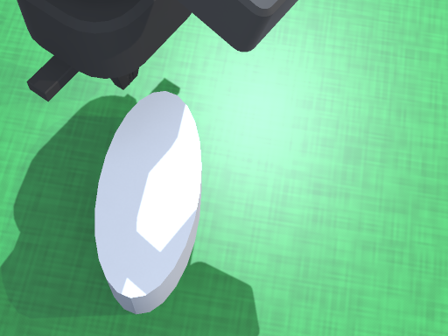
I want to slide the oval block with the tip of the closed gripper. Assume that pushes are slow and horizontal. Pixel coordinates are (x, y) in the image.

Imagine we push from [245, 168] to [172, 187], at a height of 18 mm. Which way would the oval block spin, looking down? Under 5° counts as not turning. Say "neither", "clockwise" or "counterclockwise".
neither
